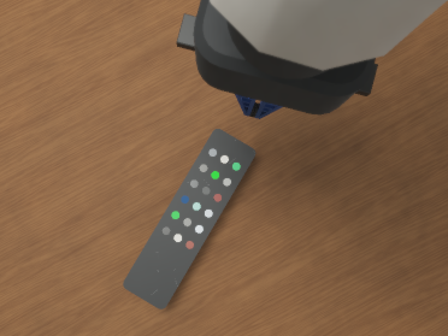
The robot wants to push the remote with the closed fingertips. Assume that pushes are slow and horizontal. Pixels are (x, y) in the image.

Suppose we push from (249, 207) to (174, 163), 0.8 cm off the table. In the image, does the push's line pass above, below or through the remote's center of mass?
Above it

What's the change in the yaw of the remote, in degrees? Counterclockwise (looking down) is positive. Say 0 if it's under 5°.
41
